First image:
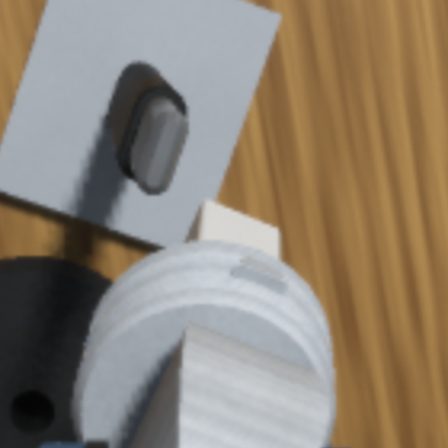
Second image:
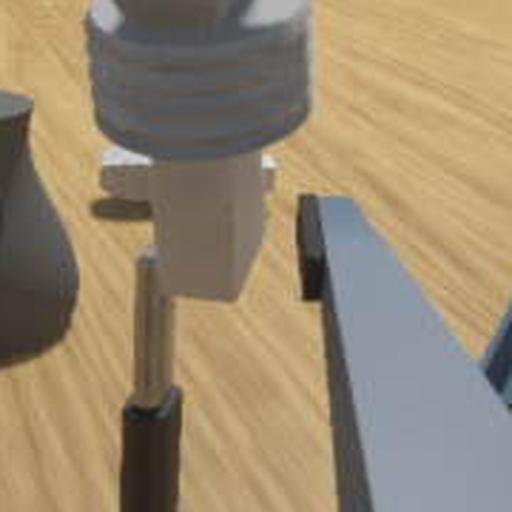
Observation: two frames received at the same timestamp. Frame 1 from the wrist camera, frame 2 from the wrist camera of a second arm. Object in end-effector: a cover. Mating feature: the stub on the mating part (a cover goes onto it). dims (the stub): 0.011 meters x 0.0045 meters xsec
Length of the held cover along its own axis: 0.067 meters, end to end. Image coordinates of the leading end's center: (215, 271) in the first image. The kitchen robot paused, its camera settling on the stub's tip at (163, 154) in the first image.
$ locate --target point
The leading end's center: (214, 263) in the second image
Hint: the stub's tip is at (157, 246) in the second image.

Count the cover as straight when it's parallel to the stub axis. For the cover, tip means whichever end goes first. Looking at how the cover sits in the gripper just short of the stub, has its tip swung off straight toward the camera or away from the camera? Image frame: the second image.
Its tip has swung 14° away from the camera.
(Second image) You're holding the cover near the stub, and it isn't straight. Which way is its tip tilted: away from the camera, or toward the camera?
away
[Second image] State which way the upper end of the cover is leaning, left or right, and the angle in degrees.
Left, 6 degrees
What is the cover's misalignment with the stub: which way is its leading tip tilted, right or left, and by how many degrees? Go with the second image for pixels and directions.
Right, 6 degrees
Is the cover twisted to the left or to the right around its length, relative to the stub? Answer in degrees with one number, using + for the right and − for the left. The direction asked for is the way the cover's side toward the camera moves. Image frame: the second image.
-3
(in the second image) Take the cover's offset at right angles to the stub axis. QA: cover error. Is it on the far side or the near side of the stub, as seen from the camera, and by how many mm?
Near side, 13 mm
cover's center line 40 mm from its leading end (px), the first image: (202, 428)
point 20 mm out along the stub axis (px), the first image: (173, 173)
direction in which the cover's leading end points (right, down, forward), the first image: [0.03, -0.47, 0.88]
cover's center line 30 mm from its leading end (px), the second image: (201, 60)
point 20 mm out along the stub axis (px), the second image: (161, 111)
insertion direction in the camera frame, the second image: [-0.03, 0.96, 0.28]
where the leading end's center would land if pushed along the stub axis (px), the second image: (213, 284)
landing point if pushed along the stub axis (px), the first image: (213, 266)
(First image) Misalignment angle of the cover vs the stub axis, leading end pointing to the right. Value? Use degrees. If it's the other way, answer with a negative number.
7
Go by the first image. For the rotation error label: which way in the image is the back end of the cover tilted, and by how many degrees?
Left, 7°
